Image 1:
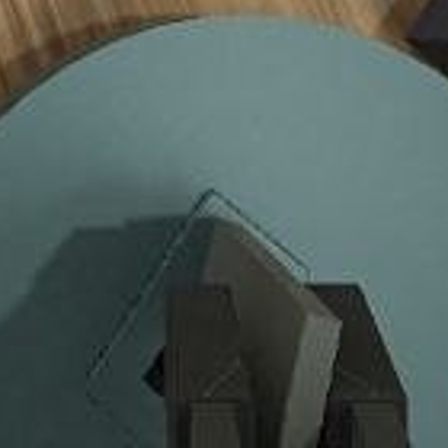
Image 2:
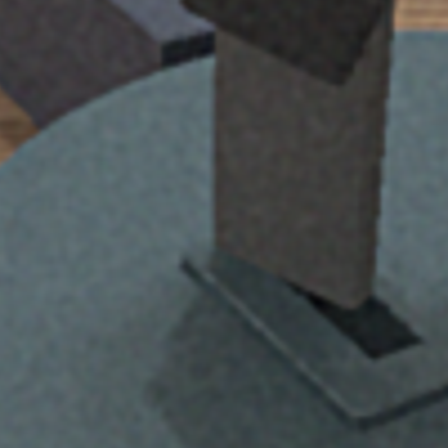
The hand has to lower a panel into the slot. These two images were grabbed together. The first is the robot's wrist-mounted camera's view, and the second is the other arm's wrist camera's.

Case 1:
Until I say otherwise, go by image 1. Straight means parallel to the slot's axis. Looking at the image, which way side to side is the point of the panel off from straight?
Right
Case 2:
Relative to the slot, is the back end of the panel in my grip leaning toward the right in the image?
No
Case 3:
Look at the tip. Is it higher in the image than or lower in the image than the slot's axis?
Higher
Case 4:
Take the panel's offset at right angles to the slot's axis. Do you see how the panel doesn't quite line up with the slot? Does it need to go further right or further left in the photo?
It needs to go further left.
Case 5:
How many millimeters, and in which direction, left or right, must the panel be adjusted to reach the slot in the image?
2 mm, left
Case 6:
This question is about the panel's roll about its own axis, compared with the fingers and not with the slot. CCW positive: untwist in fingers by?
+17°
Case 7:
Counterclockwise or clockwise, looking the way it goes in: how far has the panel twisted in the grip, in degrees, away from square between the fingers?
clockwise, 17 degrees
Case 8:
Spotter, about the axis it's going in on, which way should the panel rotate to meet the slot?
Clockwise
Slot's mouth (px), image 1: (200, 330)
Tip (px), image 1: (214, 283)
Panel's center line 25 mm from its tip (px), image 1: (250, 334)
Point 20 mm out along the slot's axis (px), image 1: (230, 375)
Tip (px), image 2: (291, 270)
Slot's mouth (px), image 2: (341, 297)
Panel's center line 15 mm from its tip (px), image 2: (297, 144)
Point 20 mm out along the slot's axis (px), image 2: (352, 122)
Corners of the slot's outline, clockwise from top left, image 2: (261, 258), (312, 241), (425, 339), (373, 359)
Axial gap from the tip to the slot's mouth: 0 mm
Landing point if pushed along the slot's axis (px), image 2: (291, 273)
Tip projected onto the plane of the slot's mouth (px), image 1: (214, 283)
